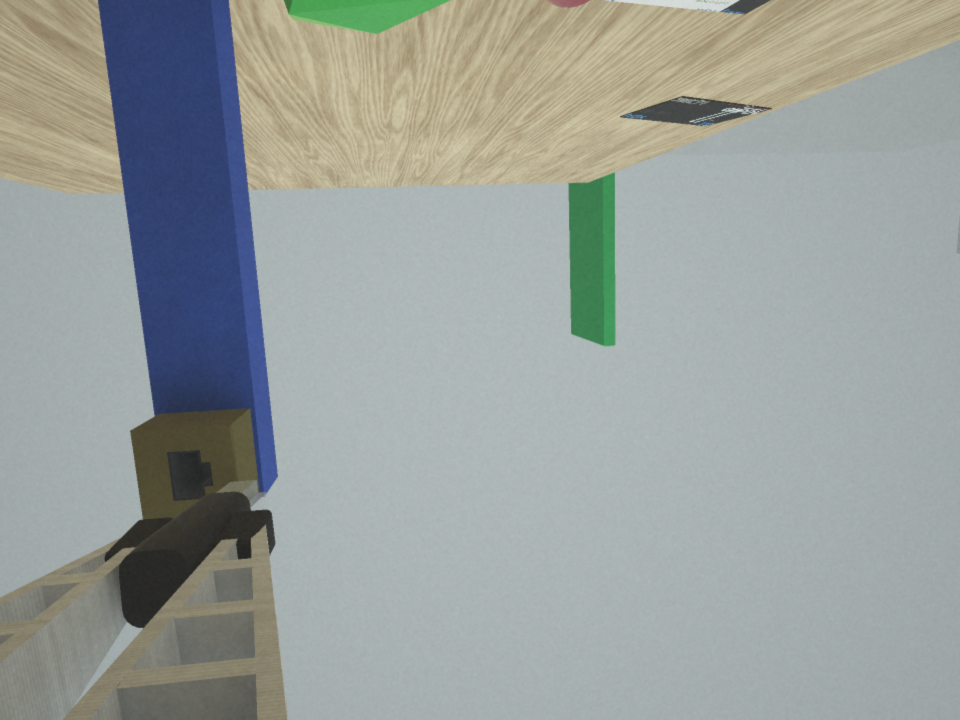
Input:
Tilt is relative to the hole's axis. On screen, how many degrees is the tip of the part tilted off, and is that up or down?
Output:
6.6°, down
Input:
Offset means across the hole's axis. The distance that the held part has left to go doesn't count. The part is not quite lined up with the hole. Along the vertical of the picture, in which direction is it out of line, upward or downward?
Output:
Downward
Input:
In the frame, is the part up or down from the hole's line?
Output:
It's down from the line in the frame.
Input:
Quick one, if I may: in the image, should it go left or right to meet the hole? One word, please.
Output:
left
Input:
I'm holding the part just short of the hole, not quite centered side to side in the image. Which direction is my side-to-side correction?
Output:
Leftward.
